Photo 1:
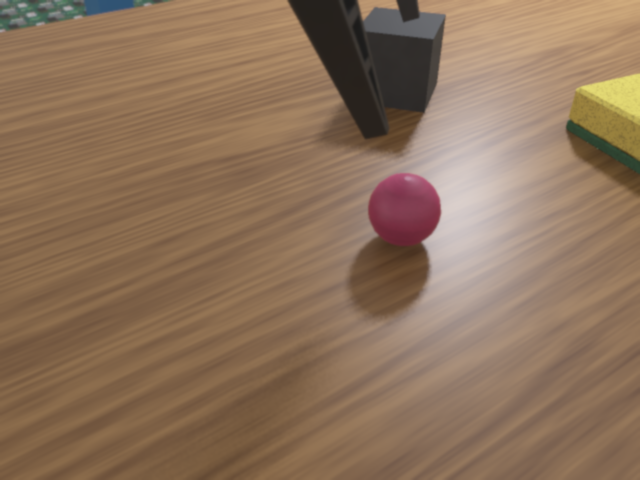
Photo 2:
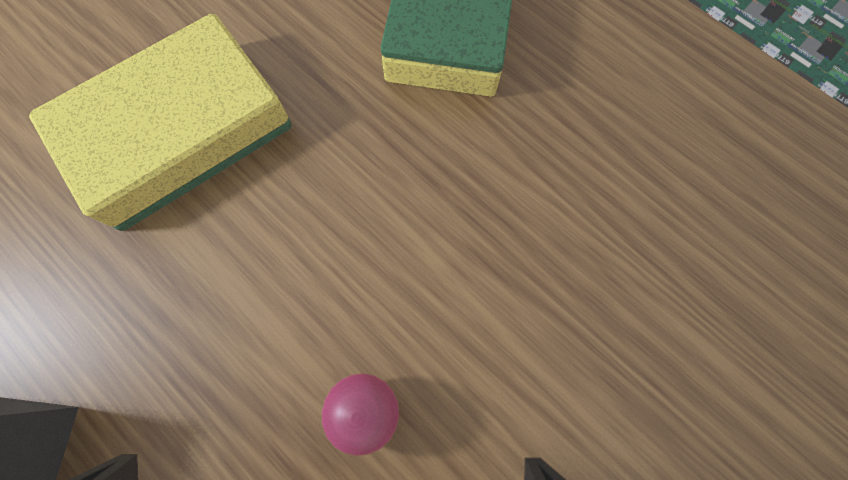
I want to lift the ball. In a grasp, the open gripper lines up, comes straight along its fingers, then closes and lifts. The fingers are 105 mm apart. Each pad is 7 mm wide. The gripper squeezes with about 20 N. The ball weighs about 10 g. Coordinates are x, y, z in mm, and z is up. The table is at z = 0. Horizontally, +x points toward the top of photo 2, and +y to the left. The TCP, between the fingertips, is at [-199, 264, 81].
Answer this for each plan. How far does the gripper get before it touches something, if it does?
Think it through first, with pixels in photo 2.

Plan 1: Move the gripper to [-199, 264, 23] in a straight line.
Path of the gripper's tip: [331, 468] to [359, 437]
Height above the table: 81 mm to 23 mm
Nothing is in the way.
Answer: All the way
